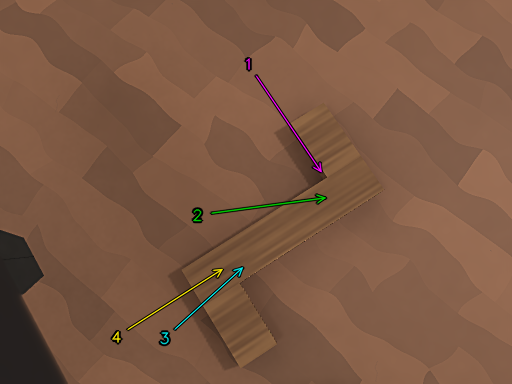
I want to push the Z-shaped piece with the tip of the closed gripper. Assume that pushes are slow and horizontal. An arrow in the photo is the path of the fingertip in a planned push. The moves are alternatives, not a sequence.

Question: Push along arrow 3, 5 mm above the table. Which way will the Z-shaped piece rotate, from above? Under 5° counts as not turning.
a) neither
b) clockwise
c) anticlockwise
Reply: a

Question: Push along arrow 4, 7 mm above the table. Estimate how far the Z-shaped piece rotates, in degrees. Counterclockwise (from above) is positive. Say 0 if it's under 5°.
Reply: 0
